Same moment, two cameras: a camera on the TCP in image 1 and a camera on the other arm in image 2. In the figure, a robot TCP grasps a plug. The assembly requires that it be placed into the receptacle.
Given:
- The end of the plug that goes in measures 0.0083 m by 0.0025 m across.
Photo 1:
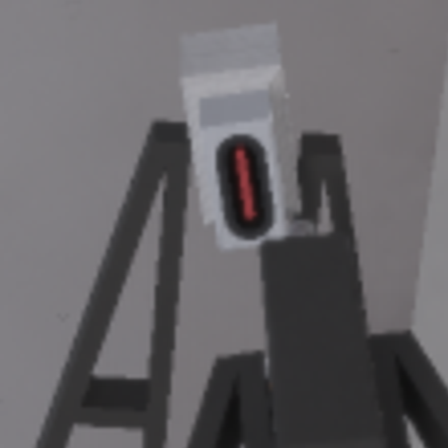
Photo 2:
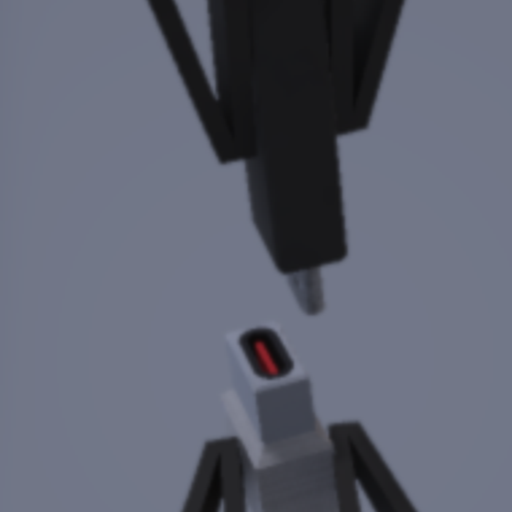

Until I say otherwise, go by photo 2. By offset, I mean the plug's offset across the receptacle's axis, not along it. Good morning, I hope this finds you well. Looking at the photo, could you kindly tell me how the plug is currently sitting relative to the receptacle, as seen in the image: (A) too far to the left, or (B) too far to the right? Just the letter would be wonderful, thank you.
B
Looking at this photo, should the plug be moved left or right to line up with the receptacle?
It should be moved left.
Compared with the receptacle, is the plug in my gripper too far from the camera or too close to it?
It's too close to the camera.
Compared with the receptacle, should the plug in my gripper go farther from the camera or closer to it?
It should go farther from the camera.
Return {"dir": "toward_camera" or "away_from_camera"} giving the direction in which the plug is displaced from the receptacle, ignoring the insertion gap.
{"dir": "toward_camera"}
